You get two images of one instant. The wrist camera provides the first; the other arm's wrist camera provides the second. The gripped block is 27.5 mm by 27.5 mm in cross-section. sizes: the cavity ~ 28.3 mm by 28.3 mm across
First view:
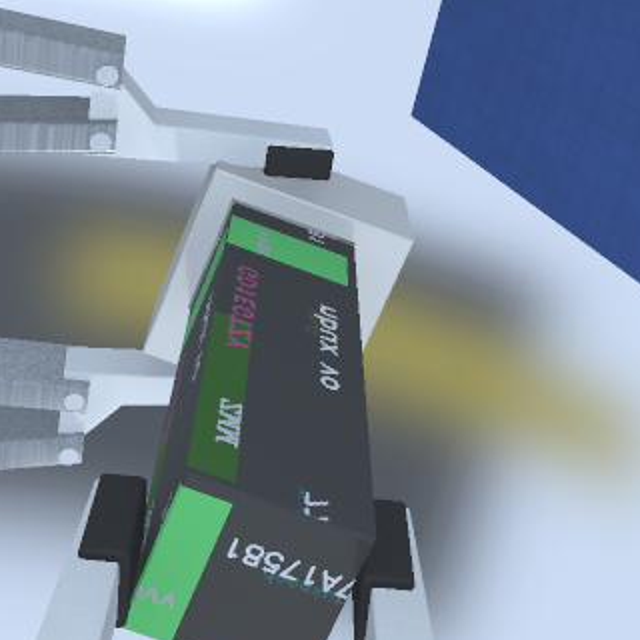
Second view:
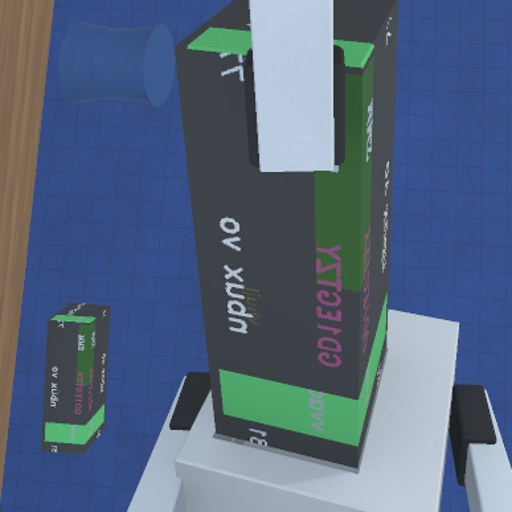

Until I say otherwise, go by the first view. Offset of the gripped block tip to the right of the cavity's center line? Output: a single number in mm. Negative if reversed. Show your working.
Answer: Tip at (271, 277), cavity at (270, 275)
Gap along the axis ≈ 0.3 mm
Pushed straight in, it lands at (271, 276)
Its miss has a component of 0.8 px to the right
Scale that way ≈ 4.61 px/mm
Offset = 0.8 / 4.61 = 0.2 mm
Answer: +0.2
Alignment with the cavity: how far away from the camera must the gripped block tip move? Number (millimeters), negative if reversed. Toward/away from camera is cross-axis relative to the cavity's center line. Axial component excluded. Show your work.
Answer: The first view: tip at (271, 277), cavity at (270, 275)
The second view: tip at (307, 387), cavity at (306, 389)
Let g be the gap along the axis, d the offset away from the first view's camera, and s the offset to the right in the first view
s ≈ 0.2 mm
In the first view it looks 0.3 mm out along the axis: 0.51 g + 0.86 d = 0.3
In the second view it looks 0.3 mm out along the axis: 0.64 g - 0.02 d + 0.77 s = 0.3
Solving: g = 0.2 mm, d = 0.2 mm
Answer: -0.2
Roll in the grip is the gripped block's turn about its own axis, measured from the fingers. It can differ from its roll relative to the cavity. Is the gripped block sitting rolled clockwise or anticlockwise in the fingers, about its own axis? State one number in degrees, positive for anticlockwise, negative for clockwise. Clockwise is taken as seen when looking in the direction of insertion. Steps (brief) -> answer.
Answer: Across its tip, its midline runs from (212, 255) to (330, 298)
Square in the fingers, that would run from (208, 271) to (334, 283)
So it's rolled about 17° clockwise
Answer: -17
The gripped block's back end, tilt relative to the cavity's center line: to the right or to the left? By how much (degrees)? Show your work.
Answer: Tip at (271, 277)
50 mm back along its center line: (258, 435)
If it were straight, that would be at (261, 436)
The difference has a component of 3.0 px to the left
At about 6.0 px/mm, that's 3.0 / 6.0 = 0.5 mm
Its back end leans asin(0.5 / 50) = 1° that way, so its tip points to the right
Answer: left, 1 deg
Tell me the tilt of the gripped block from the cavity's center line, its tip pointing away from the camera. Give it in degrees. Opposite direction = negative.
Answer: 0
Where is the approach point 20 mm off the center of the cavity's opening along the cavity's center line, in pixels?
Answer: (267, 329)
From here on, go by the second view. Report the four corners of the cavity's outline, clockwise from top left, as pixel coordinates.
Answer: (266, 323), (388, 348), (358, 474), (212, 437)
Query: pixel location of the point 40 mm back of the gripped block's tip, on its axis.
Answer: (302, 228)
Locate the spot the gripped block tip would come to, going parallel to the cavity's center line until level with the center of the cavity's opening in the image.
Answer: (307, 388)
